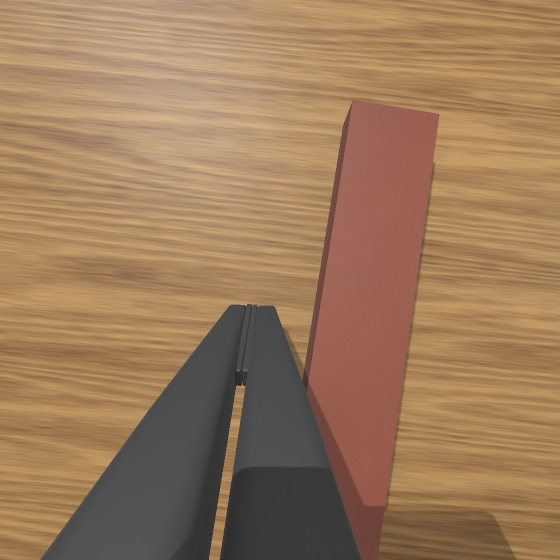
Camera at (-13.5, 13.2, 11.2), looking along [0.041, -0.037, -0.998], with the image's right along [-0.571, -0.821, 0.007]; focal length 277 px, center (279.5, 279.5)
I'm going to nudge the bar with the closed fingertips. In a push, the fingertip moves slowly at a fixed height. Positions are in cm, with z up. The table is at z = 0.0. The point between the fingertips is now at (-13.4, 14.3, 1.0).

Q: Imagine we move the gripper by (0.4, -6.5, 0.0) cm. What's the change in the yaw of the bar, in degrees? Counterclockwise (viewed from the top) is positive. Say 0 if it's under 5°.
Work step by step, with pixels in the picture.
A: The push goes from (252, 310) to (388, 203).
In the picture, it goes mostly right.
The center of mass is at (357, 323).
The push's line passes above the center of mass.
Pushing right, above the center of mass, turns it clockwise.
Answer: -18

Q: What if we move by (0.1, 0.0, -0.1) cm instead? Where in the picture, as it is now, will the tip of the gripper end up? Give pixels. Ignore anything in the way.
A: (250, 307)
